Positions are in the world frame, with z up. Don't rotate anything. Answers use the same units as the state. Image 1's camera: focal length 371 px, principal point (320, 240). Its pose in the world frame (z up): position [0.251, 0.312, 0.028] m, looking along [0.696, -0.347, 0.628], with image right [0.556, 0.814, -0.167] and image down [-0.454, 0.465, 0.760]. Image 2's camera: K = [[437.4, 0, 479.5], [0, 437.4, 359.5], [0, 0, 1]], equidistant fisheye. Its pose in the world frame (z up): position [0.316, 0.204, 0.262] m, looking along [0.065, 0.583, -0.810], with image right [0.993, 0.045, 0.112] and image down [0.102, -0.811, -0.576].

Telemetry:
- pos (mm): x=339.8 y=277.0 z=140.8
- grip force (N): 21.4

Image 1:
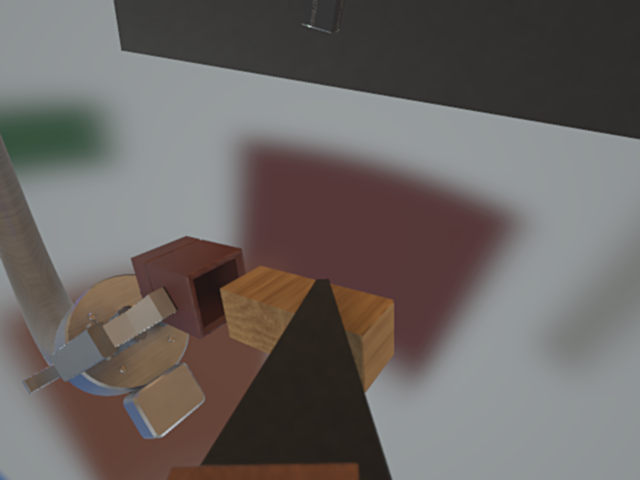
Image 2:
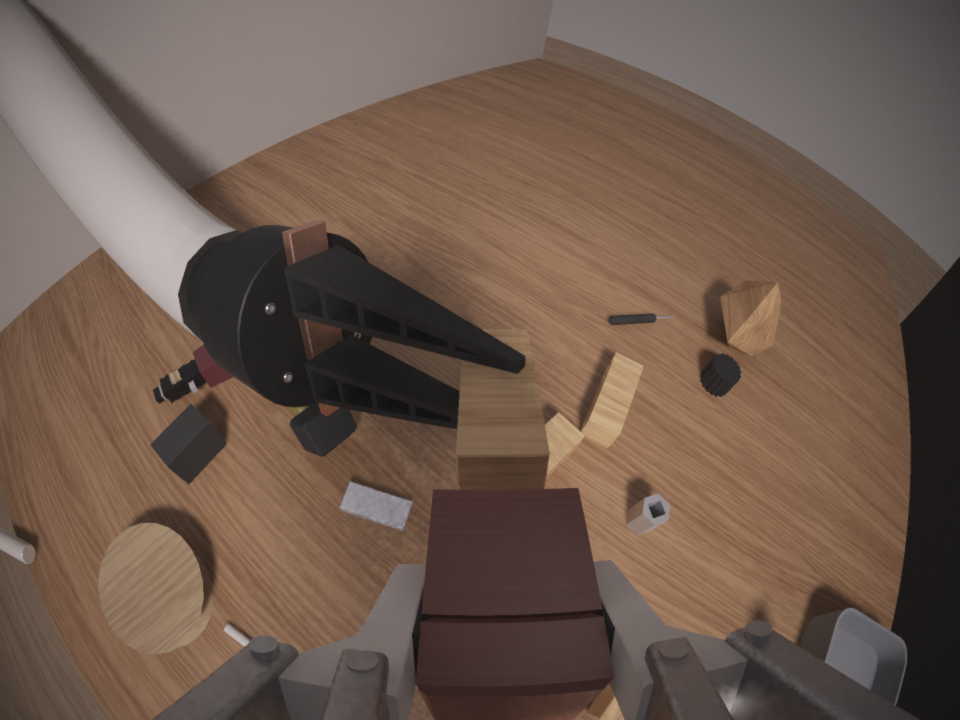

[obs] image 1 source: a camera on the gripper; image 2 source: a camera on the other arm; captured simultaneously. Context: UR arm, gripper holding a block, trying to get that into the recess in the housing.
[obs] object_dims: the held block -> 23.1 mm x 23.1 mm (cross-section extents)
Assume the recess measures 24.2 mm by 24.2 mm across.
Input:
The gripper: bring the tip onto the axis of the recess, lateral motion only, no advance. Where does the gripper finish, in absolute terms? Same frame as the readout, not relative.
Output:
x=339.8 y=277.0 z=140.8
